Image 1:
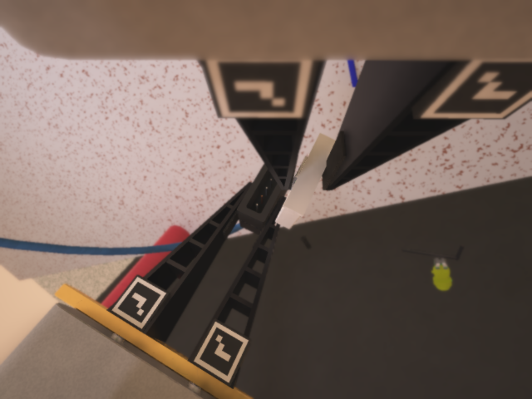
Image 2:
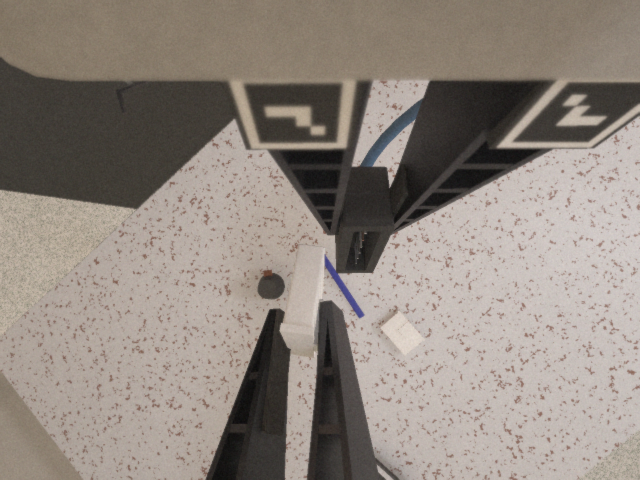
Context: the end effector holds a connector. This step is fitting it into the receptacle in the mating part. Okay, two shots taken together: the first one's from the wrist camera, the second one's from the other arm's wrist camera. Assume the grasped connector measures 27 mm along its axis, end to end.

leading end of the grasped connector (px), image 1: [297, 194]
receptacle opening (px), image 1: [269, 182]
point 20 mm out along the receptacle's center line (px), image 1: [270, 161]
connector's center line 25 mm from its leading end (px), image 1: [310, 173]
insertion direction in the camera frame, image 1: [-0.01, 0.48, 0.88]
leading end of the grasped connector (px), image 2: [312, 269]
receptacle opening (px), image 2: [360, 253]
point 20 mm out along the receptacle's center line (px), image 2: [364, 305]
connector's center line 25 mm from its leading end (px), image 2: [300, 339]
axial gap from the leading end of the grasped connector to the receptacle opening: 7.5 mm
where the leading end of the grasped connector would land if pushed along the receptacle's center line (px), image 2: [312, 250]
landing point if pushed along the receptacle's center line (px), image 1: [296, 200]
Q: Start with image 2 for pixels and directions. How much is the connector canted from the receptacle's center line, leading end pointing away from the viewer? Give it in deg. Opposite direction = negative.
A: 4
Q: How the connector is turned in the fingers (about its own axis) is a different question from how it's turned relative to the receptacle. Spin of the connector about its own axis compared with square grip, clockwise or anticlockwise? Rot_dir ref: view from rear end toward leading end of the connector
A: clockwise
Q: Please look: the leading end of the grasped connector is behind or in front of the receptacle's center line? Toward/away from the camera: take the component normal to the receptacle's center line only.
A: in front
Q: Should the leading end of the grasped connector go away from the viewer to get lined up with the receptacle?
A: yes
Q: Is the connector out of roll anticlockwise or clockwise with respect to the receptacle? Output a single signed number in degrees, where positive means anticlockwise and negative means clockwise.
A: 0
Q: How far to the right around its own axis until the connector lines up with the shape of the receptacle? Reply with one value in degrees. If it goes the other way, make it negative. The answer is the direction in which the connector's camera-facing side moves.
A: 0
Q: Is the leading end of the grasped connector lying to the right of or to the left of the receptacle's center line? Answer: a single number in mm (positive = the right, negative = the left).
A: -18.1
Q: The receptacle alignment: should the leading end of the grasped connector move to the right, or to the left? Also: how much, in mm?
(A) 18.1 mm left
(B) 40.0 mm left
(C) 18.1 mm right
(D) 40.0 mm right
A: C
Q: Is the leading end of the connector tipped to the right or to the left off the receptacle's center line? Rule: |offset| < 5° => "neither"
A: right
